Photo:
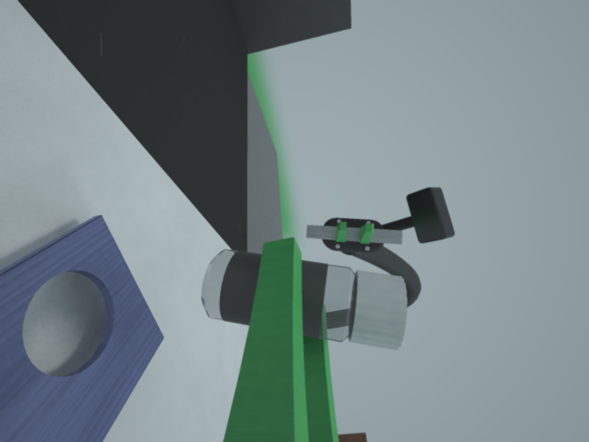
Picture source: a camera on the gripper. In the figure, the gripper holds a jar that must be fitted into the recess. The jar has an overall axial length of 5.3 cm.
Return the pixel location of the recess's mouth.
[76, 320]
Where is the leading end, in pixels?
[214, 282]
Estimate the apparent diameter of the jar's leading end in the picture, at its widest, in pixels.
56
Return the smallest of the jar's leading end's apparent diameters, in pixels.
21
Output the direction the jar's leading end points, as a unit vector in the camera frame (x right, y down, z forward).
[-0.98, -0.12, 0.15]
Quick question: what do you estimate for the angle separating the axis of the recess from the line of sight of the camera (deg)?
45
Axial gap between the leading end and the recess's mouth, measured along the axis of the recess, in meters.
0.0431 m
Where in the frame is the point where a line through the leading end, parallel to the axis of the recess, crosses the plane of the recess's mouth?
[86, 301]
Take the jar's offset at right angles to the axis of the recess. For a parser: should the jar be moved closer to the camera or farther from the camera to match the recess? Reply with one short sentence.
It should be moved closer to the camera.
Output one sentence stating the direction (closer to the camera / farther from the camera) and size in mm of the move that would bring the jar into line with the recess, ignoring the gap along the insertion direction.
Move it 3.5 mm closer to the camera.
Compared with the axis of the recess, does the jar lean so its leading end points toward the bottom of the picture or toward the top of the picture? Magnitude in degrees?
17° up
